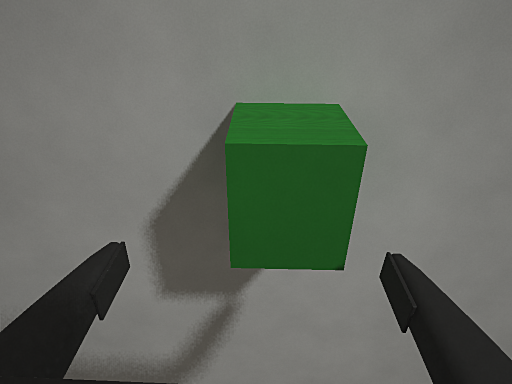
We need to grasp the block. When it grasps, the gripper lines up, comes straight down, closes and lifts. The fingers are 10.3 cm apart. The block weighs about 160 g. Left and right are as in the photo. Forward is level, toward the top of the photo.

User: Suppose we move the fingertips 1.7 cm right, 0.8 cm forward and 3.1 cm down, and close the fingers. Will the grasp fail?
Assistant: No
